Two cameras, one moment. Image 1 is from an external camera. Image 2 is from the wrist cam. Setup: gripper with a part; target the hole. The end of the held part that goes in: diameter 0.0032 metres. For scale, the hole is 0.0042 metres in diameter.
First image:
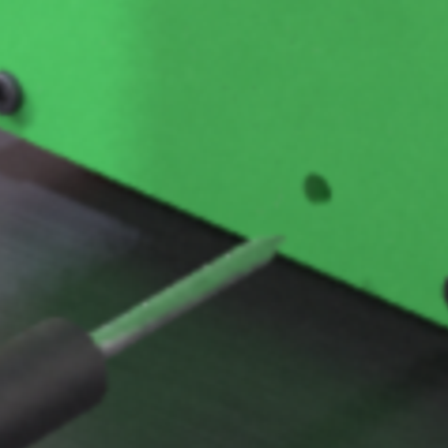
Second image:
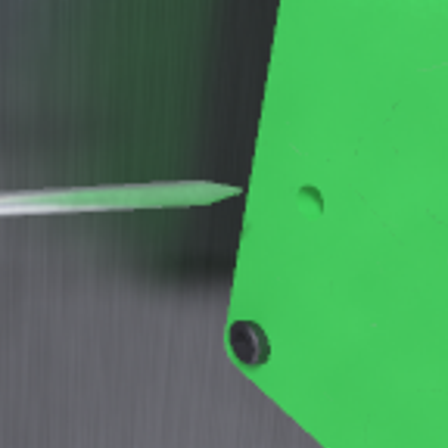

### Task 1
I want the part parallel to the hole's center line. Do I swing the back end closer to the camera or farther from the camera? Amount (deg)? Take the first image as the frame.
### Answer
1.3° farther
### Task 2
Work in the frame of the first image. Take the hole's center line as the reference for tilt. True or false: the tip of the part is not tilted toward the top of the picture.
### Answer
False
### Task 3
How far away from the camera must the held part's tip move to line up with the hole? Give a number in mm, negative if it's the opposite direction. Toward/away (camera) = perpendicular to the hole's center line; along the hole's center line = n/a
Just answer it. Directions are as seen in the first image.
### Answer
-2.6
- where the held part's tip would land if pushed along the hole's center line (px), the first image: (315, 220)
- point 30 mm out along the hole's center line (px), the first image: (147, 279)
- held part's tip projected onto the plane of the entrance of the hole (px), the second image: (286, 189)
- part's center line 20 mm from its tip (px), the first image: (177, 299)
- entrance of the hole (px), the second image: (310, 202)
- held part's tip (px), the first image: (285, 236)
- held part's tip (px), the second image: (240, 190)
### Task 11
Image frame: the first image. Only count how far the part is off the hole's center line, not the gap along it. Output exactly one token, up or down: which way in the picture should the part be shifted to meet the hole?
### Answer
up
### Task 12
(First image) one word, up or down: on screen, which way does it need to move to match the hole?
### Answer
up
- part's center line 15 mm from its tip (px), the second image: (117, 197)
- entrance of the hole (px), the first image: (317, 190)
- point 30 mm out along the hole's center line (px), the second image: (56, 208)
